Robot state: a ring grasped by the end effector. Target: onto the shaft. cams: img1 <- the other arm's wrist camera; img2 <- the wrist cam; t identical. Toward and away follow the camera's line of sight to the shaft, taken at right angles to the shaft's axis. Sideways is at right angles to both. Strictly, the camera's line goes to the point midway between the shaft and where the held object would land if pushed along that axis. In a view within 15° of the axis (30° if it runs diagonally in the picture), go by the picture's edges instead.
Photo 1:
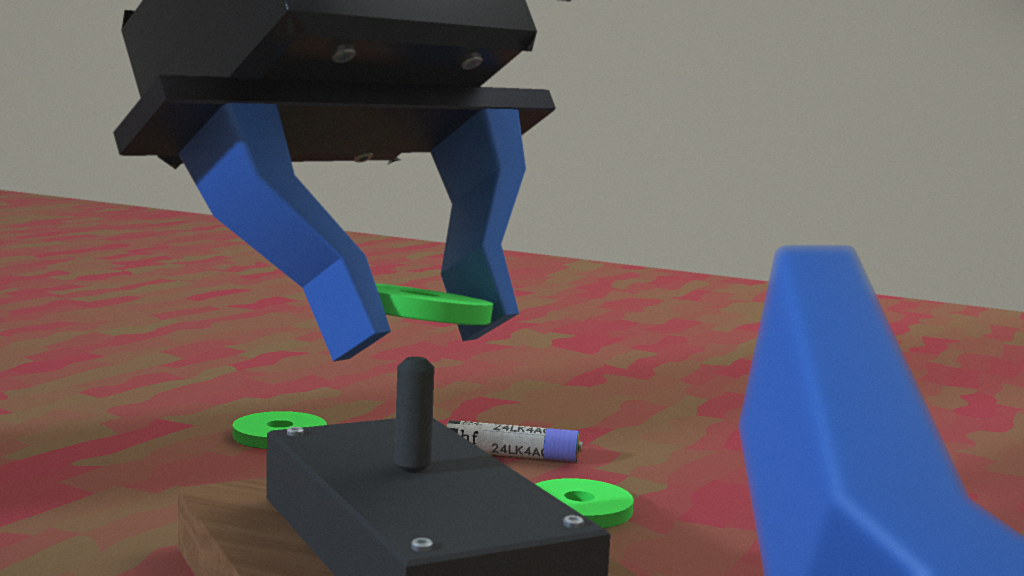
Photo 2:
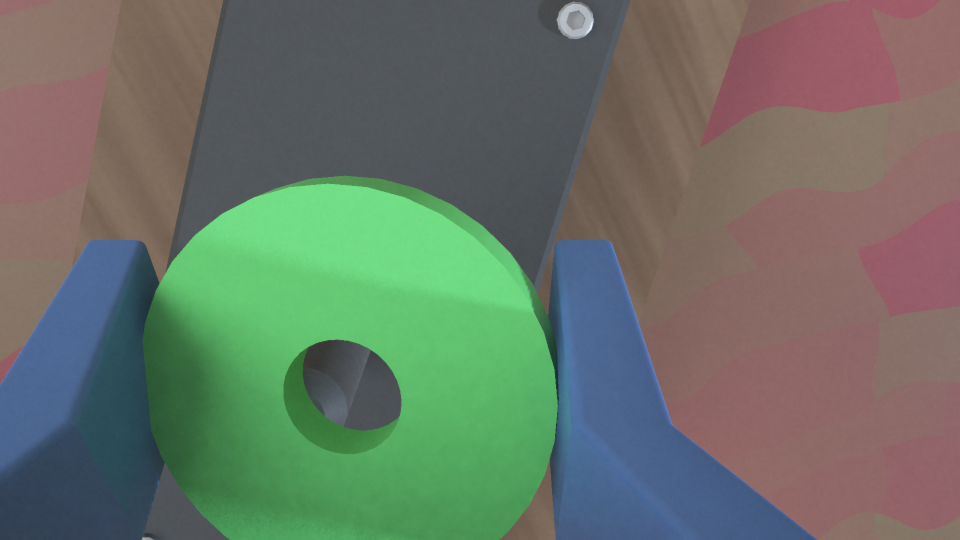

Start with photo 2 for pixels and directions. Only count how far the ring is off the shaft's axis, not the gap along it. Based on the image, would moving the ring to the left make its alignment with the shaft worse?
No
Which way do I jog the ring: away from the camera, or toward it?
away
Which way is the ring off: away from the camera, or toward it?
toward
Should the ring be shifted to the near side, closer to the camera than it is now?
No
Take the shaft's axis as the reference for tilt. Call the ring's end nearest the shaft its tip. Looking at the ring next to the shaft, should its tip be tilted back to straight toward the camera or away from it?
Its tip should be tilted back away from the camera.
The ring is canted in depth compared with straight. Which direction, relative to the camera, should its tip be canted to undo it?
Away from the camera
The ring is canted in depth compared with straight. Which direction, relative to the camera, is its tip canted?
Toward the camera
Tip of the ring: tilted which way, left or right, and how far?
8° to the right
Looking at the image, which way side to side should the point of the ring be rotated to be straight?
Left
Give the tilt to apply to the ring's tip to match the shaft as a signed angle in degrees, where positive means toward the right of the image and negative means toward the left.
-8°
